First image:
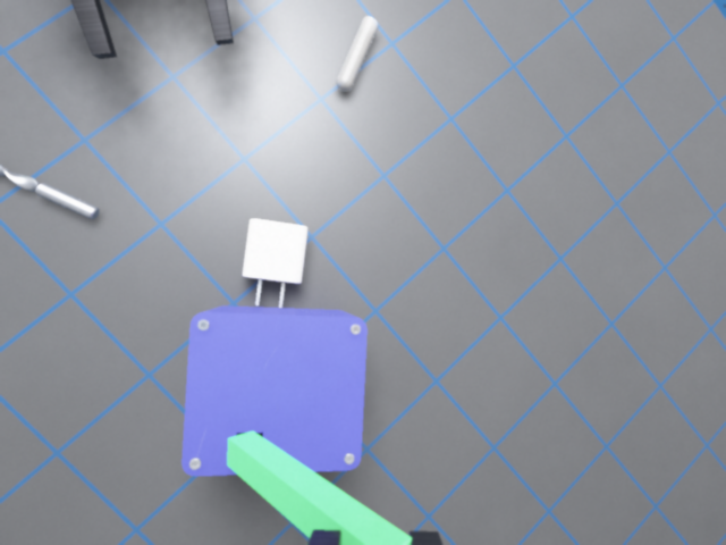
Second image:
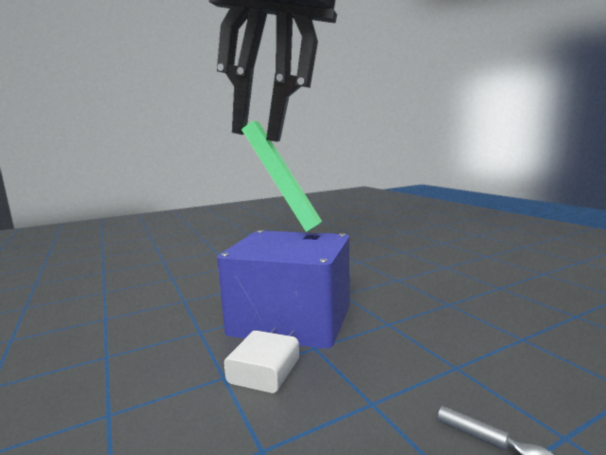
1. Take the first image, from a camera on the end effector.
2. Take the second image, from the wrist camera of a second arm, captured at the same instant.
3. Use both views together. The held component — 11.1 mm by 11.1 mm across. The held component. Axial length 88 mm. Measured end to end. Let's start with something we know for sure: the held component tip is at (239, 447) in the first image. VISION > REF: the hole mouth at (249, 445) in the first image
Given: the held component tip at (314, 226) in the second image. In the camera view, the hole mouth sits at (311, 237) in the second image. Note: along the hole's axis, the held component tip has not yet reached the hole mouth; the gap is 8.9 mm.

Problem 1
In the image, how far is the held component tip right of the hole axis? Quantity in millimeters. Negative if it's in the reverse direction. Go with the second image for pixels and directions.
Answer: 2.2

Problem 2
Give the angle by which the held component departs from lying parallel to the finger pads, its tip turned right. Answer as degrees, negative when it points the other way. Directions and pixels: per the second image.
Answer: 45

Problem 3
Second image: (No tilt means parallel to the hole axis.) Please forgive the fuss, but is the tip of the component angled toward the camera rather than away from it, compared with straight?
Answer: Yes

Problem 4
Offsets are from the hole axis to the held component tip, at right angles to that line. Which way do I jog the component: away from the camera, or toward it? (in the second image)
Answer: away

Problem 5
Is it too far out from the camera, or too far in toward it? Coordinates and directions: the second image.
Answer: Too far in toward the camera, 3.5 mm.
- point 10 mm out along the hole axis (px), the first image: (247, 455)
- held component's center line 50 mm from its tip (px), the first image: (310, 502)
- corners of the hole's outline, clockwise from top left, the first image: (236, 432), (263, 432), (261, 458), (234, 459)
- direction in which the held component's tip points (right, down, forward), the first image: [-0.68, -0.05, 0.73]
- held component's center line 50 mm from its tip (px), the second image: (278, 169)
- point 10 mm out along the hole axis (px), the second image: (311, 224)
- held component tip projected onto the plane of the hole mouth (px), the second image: (314, 238)
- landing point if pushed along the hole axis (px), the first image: (242, 439)
